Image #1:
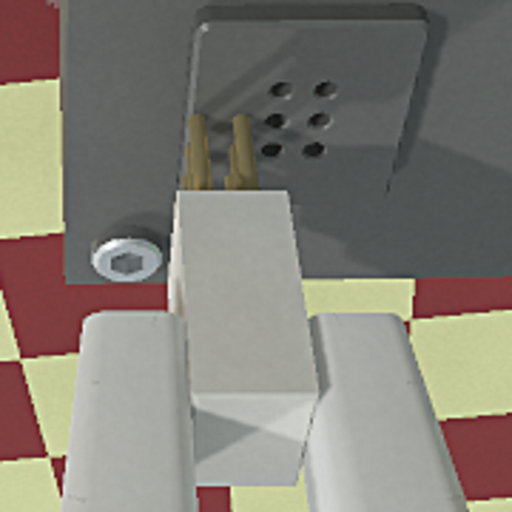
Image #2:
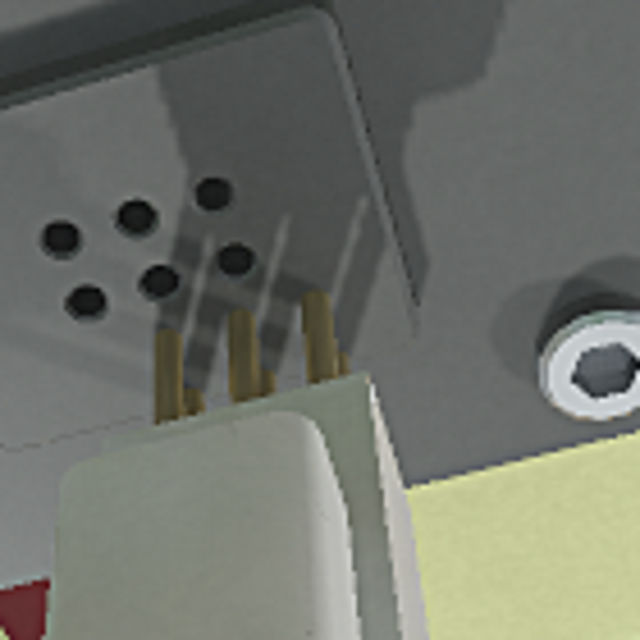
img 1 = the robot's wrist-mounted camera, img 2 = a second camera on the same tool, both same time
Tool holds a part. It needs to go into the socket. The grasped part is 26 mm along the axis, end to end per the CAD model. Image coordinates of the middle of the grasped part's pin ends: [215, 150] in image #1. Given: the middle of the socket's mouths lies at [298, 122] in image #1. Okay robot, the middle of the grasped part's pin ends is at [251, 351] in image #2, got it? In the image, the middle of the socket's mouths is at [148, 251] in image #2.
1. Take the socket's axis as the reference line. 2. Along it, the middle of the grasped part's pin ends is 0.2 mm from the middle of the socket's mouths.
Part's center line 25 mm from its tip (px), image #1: [246, 433]
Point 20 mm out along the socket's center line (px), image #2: [147, 537]
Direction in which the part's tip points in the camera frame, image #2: [0.00, -0.69, 0.72]
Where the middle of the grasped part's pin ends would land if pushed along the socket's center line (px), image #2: [251, 348]
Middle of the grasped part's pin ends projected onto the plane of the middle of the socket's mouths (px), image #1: [215, 147]

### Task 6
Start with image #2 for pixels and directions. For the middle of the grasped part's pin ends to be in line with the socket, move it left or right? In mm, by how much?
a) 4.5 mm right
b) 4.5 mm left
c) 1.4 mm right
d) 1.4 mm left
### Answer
b

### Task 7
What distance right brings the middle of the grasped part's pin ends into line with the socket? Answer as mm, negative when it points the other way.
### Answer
-4.5

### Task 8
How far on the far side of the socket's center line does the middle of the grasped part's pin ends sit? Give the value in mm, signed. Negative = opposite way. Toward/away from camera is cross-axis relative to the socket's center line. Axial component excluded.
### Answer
5.4

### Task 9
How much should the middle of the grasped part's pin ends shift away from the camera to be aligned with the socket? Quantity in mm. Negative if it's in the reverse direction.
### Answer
-5.4

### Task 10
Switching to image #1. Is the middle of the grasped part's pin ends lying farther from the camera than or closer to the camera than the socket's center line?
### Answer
Farther

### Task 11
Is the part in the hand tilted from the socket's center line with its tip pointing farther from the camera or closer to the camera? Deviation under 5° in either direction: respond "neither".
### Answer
neither
